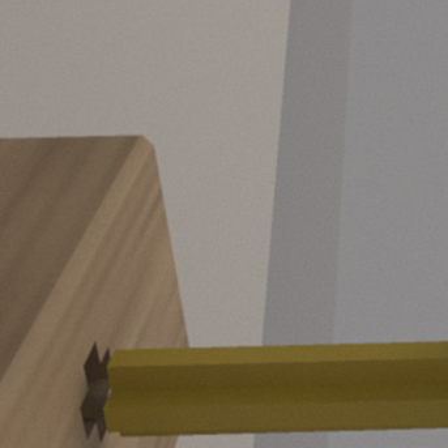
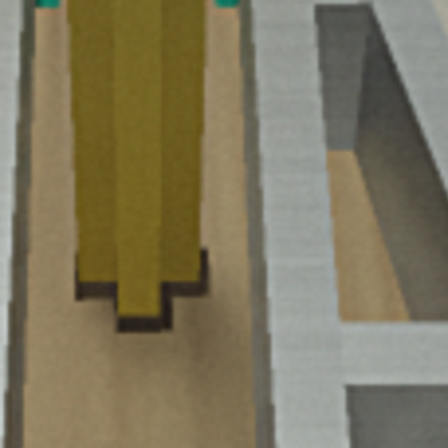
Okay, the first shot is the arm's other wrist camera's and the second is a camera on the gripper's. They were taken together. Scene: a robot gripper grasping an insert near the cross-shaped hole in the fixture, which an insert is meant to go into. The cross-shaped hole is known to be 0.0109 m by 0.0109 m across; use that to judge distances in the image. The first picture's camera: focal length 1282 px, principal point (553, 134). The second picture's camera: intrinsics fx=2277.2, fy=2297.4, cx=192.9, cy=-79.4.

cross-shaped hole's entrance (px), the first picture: (98, 392)
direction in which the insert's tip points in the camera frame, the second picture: [-0.01, 0.68, 0.74]
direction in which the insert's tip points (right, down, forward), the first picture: [-1.00, 0.02, -0.02]
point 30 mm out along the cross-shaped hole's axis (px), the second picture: (141, 34)

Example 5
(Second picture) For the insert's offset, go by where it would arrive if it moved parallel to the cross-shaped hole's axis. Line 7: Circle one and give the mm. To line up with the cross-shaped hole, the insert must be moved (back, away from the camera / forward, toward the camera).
Back, away from the camera, 0.7 mm
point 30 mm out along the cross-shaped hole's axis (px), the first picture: (365, 385)

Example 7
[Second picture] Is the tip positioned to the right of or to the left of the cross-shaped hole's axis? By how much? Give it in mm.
left, 0.3 mm
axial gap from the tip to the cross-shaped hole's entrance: 2.4 mm
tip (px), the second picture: (138, 264)
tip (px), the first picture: (117, 393)
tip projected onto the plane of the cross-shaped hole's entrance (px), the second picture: (138, 281)
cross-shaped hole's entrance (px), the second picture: (142, 274)
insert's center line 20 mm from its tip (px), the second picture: (137, 108)
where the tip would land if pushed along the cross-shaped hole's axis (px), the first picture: (95, 394)

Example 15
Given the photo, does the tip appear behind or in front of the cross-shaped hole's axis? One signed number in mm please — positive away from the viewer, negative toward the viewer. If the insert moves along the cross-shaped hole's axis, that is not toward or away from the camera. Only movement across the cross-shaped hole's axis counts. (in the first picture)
-0.7
